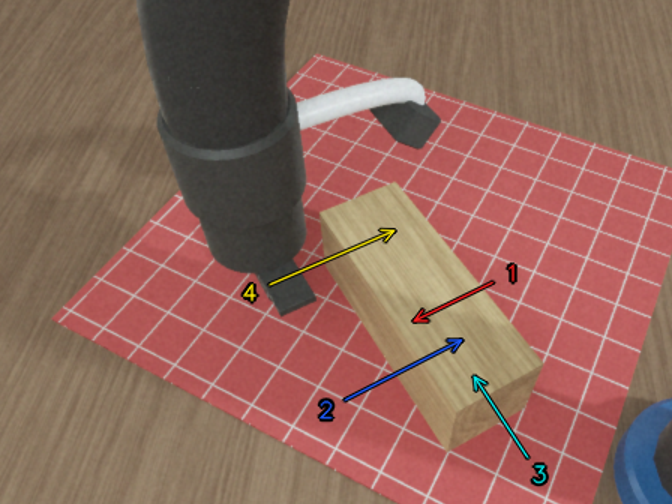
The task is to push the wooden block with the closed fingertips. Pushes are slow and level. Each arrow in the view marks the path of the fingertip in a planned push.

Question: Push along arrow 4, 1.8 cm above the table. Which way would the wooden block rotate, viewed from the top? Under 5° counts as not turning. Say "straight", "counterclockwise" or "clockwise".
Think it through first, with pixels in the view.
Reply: The push goes from (269, 284) to (393, 230).
In the view, it goes mostly right.
The center of mass is at (419, 307). Projected to the push's height, it's at (418, 316).
The push's line passes above the center of mass.
Pushing right, above the center of mass, turns it clockwise.
Answer: clockwise
